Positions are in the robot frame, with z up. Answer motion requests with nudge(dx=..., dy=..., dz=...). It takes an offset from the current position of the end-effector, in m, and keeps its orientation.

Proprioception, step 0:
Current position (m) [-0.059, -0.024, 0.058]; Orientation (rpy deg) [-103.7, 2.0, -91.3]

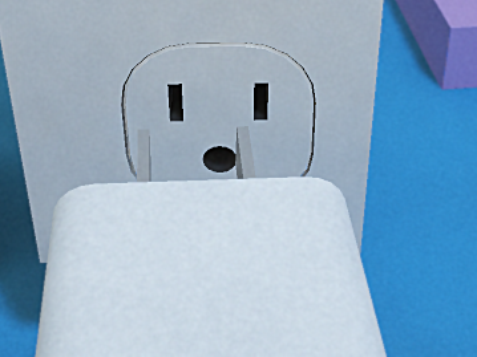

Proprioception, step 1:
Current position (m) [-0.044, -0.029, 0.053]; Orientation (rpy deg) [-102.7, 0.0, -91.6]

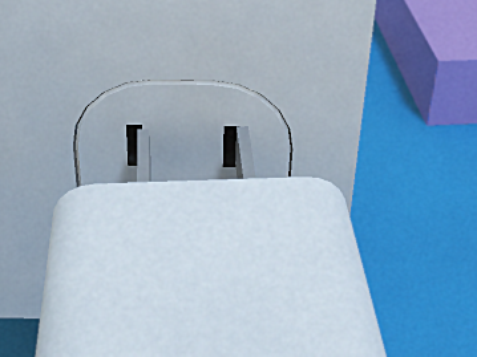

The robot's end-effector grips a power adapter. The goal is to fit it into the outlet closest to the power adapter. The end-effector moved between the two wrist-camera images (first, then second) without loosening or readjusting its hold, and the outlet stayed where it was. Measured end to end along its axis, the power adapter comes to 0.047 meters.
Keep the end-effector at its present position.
nudge(dx=0.000, dy=0.000, dz=0.000)

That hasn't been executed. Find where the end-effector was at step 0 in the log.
[-0.059, -0.024, 0.058]

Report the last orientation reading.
[-102.7, 0.0, -91.6]
